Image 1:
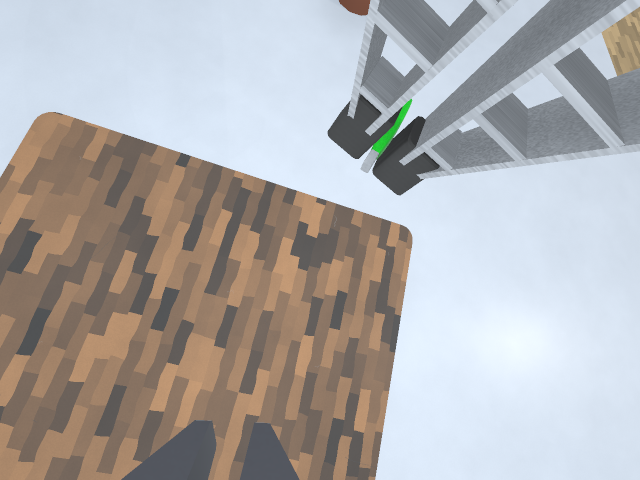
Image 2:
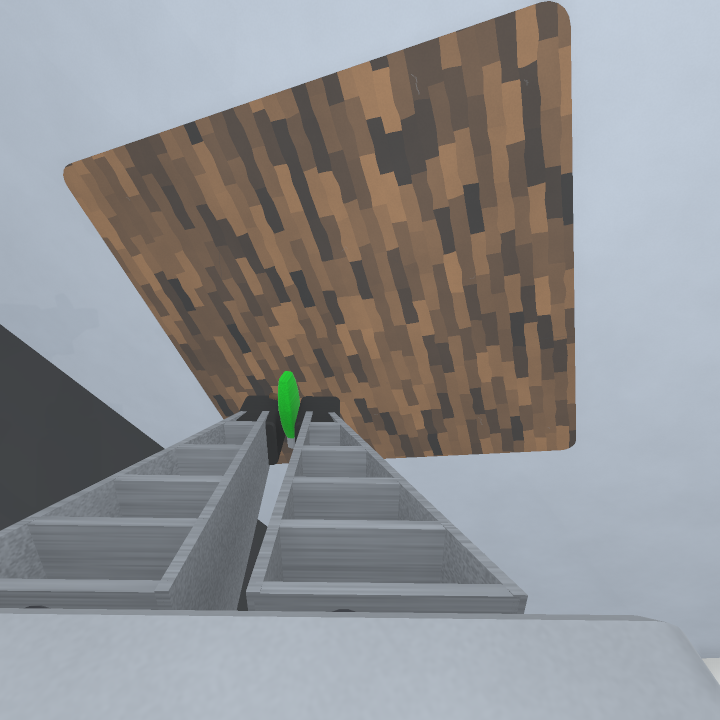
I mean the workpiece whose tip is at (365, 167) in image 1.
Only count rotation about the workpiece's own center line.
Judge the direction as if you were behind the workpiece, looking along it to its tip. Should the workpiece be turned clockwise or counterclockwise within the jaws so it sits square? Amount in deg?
counterclockwise, 18°

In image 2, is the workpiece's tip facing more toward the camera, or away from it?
away

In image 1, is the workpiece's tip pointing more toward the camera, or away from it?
toward

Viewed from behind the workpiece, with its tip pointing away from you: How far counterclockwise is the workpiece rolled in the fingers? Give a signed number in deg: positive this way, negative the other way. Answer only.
-18

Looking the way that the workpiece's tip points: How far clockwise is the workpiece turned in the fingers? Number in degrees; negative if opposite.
18
